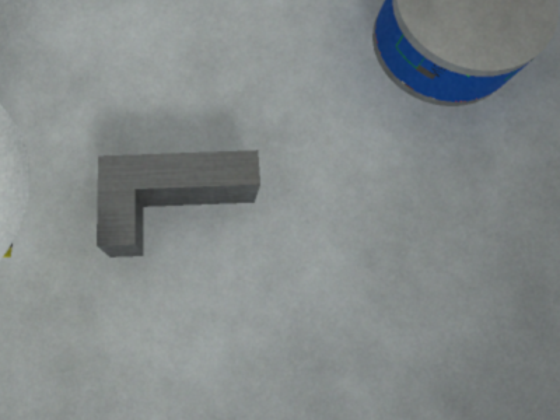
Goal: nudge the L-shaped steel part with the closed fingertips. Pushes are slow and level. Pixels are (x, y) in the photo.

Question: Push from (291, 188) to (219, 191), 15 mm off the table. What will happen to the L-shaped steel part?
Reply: It slides along with almost no turn.
